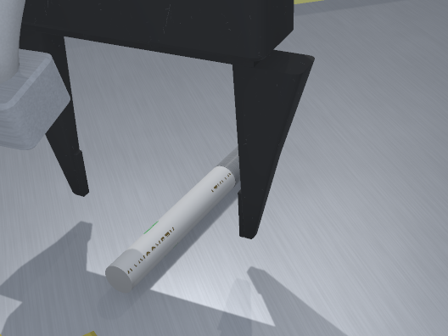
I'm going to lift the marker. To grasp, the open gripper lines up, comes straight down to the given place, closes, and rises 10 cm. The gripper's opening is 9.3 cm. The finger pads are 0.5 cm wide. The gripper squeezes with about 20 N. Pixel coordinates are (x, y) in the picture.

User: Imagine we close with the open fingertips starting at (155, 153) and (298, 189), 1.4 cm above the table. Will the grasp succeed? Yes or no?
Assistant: No
